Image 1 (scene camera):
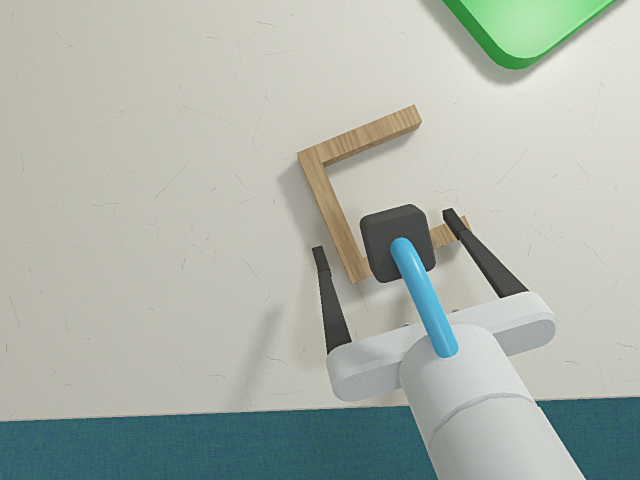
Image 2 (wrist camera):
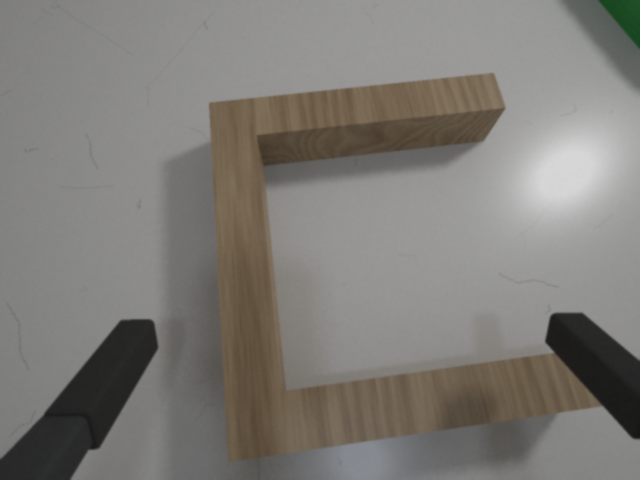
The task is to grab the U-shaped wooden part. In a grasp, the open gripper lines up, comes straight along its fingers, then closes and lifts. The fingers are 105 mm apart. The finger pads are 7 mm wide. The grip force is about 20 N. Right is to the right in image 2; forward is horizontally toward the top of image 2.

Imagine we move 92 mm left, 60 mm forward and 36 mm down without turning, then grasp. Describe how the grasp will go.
A finger hits the U-shaped wooden part on the way in.
